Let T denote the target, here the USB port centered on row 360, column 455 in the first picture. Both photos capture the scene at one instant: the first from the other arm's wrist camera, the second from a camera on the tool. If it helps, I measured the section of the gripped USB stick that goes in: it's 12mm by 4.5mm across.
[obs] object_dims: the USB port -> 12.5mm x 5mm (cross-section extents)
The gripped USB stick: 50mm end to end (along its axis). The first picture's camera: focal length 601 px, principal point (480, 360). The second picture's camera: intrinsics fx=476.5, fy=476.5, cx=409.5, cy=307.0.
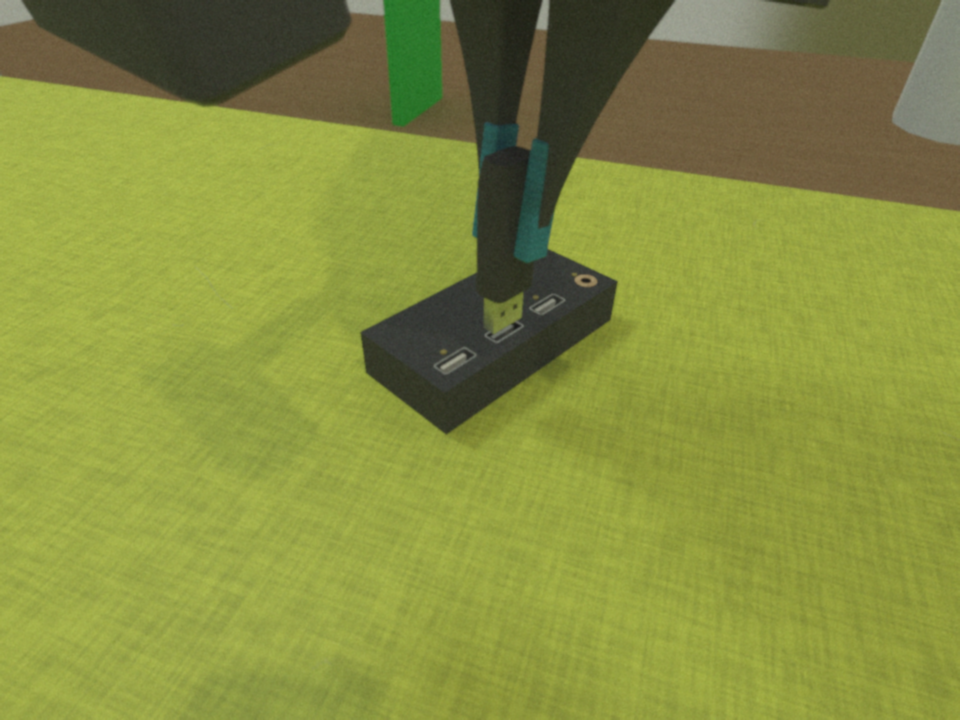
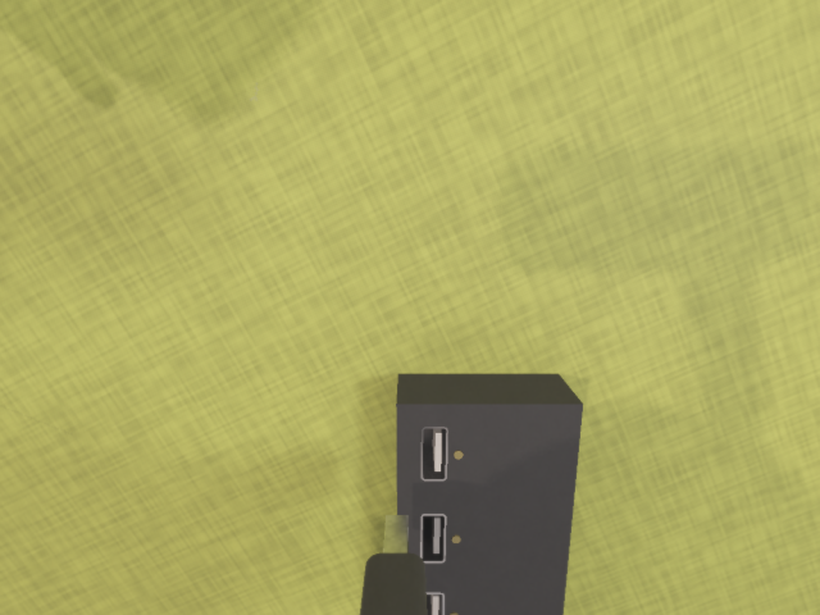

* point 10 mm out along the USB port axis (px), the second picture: (436, 481)
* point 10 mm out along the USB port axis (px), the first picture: (454, 334)
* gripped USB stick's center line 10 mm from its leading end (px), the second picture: (395, 578)
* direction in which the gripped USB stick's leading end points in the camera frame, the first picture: [-0.02, 0.77, 0.64]

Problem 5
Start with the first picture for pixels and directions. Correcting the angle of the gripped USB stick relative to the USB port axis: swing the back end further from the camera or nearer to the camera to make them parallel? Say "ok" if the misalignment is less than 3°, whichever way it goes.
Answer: ok
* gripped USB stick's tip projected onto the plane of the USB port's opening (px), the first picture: (501, 355)
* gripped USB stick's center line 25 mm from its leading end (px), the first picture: (506, 247)
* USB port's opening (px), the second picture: (434, 454)
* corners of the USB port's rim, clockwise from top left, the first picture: (434, 365), (464, 347), (475, 355), (445, 373)
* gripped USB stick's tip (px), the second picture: (397, 539)

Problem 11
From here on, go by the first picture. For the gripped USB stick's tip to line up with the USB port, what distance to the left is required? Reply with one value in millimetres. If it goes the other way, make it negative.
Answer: 14.0
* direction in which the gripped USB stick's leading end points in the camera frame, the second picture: [0.00, -0.24, 0.97]
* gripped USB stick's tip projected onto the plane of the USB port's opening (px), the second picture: (398, 501)
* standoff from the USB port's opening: 12.3 mm

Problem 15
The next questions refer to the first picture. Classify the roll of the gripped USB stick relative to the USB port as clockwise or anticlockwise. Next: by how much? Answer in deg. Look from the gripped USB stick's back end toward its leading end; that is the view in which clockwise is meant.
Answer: 0°
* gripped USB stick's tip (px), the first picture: (502, 322)

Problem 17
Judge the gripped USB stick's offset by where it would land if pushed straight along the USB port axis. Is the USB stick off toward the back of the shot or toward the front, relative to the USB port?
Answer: Toward the back
